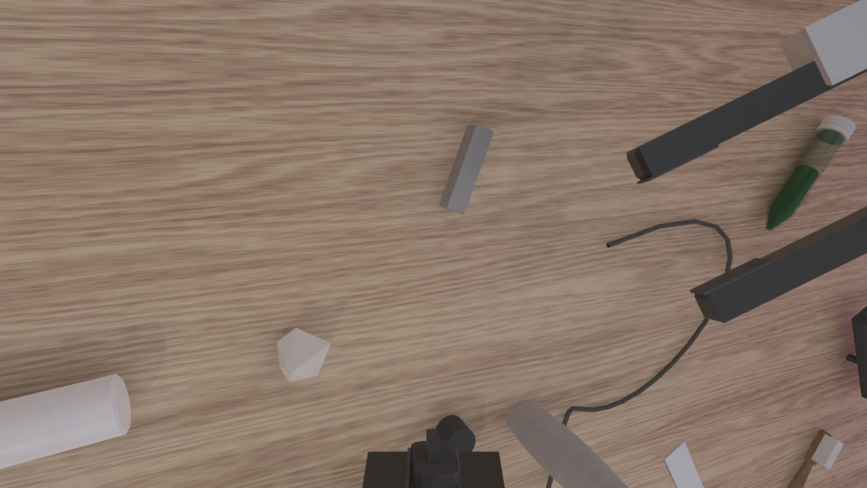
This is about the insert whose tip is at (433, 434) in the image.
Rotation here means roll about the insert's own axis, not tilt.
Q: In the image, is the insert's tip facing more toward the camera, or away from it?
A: toward
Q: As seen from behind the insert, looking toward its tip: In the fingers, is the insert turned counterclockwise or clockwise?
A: clockwise
